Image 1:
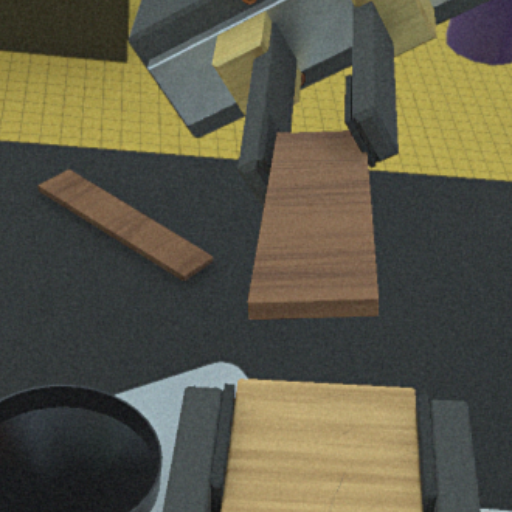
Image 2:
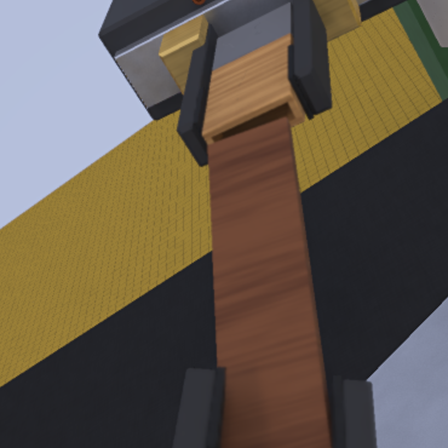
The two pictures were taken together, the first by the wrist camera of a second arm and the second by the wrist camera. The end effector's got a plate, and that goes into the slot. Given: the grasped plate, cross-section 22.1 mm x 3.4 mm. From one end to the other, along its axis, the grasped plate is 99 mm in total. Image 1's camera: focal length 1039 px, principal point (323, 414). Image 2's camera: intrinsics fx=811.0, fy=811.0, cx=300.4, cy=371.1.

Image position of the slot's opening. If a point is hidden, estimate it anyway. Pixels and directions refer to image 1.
(325, 404)
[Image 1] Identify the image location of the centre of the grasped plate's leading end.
(313, 309)
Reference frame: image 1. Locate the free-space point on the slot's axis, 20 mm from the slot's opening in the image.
(327, 327)
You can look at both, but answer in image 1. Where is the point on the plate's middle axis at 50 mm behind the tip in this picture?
(318, 206)
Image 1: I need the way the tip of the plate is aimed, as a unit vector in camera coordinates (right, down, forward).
[-0.01, 0.52, -0.85]
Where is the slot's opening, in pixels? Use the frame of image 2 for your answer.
(253, 128)
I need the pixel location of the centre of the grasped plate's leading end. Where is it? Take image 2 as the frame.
(249, 135)
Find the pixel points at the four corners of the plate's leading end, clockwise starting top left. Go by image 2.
(207, 144), (286, 116), (290, 126), (213, 154)
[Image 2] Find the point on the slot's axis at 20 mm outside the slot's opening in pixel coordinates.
(250, 164)
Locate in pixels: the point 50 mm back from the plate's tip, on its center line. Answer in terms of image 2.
(262, 278)
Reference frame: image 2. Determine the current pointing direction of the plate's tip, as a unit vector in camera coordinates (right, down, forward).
[-0.10, -0.81, 0.57]
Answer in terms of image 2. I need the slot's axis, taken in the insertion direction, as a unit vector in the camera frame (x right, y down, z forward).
[-0.01, -0.70, 0.72]
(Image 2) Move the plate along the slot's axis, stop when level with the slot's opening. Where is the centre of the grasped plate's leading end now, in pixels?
(251, 105)
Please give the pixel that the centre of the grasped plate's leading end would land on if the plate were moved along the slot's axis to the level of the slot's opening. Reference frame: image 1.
(310, 374)
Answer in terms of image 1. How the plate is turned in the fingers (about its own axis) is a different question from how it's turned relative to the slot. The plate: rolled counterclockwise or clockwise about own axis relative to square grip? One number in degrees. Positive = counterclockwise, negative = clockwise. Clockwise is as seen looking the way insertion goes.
24
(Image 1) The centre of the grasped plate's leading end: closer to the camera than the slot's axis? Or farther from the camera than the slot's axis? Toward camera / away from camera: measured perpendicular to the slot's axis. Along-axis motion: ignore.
closer
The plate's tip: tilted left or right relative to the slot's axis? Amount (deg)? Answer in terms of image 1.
0 degrees
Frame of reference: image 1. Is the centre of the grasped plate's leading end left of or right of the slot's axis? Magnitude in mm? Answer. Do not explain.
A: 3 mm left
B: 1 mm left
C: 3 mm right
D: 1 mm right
A
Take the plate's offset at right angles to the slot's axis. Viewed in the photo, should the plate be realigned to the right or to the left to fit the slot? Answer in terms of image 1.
Right
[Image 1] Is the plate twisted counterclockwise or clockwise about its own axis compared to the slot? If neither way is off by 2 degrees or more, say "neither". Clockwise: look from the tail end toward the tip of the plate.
clockwise
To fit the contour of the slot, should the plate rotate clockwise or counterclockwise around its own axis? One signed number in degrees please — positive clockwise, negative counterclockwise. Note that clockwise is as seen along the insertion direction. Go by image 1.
-5
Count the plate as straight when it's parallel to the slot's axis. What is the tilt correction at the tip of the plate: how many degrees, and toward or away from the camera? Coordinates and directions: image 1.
12° away from the camera
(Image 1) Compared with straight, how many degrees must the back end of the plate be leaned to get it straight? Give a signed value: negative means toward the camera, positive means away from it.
-12°
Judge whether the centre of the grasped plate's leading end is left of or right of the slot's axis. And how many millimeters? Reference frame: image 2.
left, 1 mm
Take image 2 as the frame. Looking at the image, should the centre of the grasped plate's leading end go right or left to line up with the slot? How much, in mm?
right, 1 mm
